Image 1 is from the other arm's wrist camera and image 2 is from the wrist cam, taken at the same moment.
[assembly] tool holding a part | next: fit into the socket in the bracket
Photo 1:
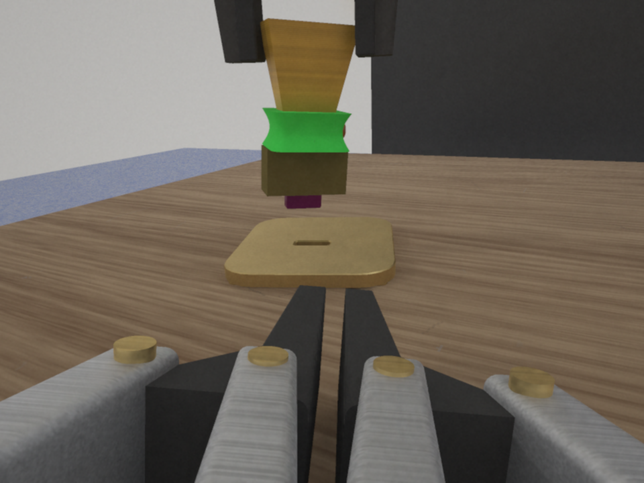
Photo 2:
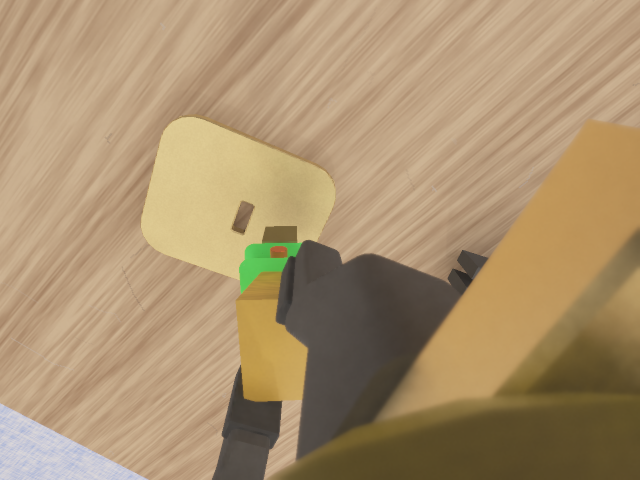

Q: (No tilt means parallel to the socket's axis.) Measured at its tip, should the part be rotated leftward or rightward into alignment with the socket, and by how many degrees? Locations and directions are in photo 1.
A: Rightward, 5°
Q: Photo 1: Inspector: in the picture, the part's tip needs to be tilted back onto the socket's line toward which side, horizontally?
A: Right
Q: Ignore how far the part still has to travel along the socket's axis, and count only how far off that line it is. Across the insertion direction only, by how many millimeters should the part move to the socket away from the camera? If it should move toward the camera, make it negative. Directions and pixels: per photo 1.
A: +19.0 mm
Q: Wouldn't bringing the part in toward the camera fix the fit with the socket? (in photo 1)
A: No
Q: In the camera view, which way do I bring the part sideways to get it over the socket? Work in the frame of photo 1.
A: To the right
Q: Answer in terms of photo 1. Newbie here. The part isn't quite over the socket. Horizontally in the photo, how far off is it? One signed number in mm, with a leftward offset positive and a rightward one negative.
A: +2.9 mm
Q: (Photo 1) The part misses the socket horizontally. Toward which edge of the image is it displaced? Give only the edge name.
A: left
